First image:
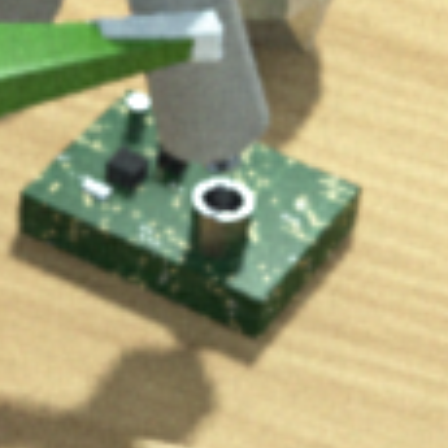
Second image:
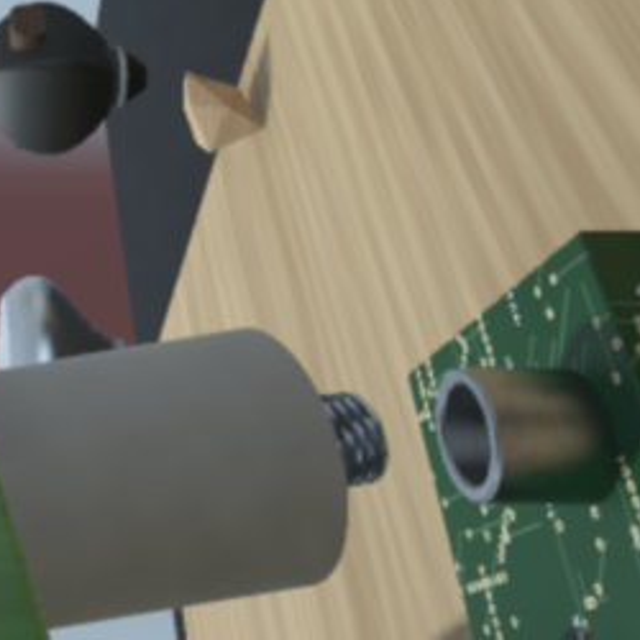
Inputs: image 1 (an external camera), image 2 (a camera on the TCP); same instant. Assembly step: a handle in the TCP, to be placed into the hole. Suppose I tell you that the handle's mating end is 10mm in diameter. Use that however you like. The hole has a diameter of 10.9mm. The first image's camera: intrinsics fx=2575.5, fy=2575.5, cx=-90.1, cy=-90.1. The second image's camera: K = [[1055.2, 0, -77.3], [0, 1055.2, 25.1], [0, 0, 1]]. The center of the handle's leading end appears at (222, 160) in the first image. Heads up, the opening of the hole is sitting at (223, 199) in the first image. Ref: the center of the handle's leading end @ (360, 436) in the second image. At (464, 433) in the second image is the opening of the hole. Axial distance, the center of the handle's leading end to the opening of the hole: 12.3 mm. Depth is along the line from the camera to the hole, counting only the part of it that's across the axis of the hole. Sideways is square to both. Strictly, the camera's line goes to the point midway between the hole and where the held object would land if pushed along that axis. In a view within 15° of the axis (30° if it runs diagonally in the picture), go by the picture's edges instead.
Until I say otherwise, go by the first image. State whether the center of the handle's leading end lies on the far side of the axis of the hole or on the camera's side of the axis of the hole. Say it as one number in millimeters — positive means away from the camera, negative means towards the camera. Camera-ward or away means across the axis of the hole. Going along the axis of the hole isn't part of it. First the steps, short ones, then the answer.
The first image: tip at (222, 160), hole at (223, 199)
The second image: tip at (360, 436), hole at (464, 433)
Let g be the gap along the axis, d the offset away from the first image's camera, and s the offset to the right in the first image
s ≈ -1.3 mm
In the first image it looks 9.0 mm out along the axis: 0.78 g + 0.63 d = 9.0
In the second image it looks 0.4 mm across the axis (down is positive): 0.63 d - 0.78 s = 0.4
Solving: g = 12.3 mm, d = -1.0 mm
Final answer: -1.0

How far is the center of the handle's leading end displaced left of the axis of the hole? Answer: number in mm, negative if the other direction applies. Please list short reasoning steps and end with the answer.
Tip at (222, 160), hole at (223, 199)
Gap along the axis ≈ 12.3 mm
Pushed straight in, it lands at (217, 200)
Its miss has a component of 5.6 px left
Scale that way ≈ 4.23 px/mm
Offset = 5.6 / 4.23 = 1.3 mm
Final answer: +1.3

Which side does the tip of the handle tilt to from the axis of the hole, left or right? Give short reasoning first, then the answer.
Tip at (222, 160)
30 mm back along its center line: (197, 65)
If it were straight, that would be at (234, 57)
The difference has a component of 35.5 px left
At about 4.39 px/mm, that's 35.5 / 4.39 = 8.1 mm
Its tail end leans asin(8.1 / 30) = 16° that way, so its tip points right
Final answer: Right

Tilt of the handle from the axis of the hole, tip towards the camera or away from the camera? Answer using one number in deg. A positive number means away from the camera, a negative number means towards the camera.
+6
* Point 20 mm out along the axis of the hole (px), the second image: (286, 431)
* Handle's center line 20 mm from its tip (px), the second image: (200, 463)
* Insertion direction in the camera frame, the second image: [1.00, 0.01, -0.01]
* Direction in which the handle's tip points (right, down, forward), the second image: [0.96, -0.04, 0.27]
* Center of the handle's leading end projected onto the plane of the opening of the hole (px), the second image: (471, 437)
